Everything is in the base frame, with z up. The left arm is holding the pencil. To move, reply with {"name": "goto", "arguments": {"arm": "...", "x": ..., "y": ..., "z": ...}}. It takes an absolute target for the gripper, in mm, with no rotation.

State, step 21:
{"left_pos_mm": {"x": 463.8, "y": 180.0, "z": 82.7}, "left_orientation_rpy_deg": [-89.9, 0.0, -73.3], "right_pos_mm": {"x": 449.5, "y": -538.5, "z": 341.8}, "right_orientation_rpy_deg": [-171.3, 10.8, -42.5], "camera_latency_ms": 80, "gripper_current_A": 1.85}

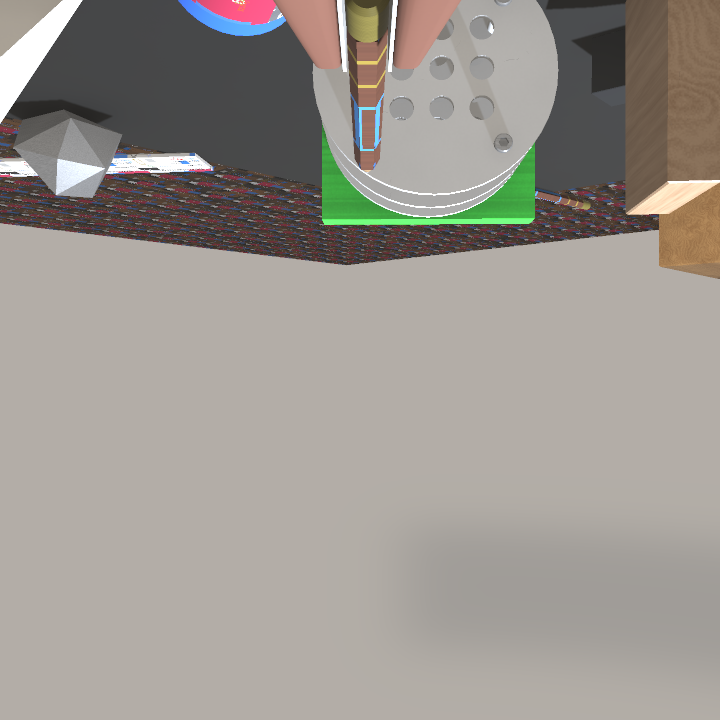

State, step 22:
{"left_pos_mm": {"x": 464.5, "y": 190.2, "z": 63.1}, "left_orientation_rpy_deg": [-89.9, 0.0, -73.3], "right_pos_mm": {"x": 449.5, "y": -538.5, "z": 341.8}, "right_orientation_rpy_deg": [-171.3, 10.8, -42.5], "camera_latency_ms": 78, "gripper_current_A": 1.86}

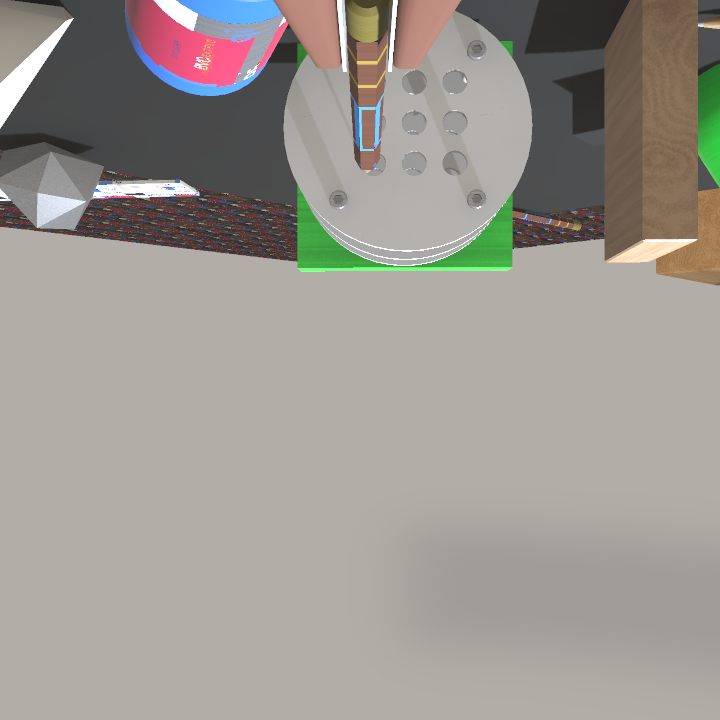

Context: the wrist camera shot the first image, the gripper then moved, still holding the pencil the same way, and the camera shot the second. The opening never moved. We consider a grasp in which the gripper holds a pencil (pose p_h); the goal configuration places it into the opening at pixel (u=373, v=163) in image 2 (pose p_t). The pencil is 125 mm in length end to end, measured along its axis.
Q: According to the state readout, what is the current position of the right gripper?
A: {"x": 449.5, "y": -538.5, "z": 341.8}
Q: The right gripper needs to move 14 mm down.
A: {"name": "goto", "arguments": {"arm": "right", "x": 449.5, "y": -538.5, "z": 327.8}}
